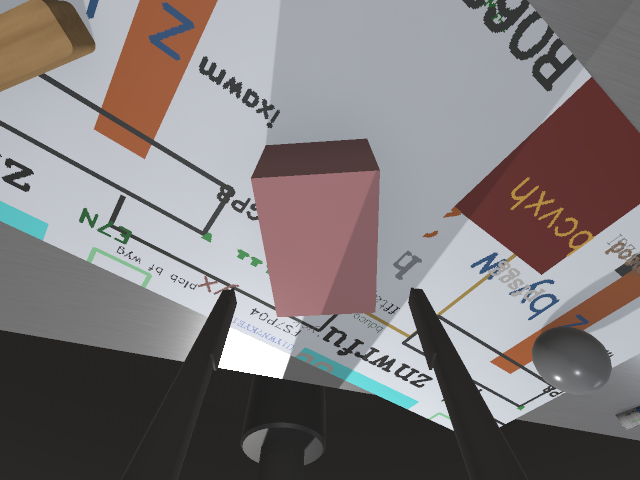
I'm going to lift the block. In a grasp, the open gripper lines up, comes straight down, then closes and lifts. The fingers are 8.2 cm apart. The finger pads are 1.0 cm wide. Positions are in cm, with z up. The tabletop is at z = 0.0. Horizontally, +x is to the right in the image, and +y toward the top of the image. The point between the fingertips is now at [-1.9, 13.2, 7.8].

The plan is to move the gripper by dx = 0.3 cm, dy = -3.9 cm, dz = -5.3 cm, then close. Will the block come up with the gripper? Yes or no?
Yes

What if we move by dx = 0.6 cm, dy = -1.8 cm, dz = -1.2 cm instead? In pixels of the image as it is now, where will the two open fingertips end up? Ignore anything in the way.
[256, 306] and [411, 305]

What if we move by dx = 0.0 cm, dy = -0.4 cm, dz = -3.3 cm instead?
[249, 261] and [395, 260]

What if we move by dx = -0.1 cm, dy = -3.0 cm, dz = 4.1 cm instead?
[221, 416] and [416, 415]

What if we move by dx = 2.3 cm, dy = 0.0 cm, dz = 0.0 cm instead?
[284, 295] and [458, 294]
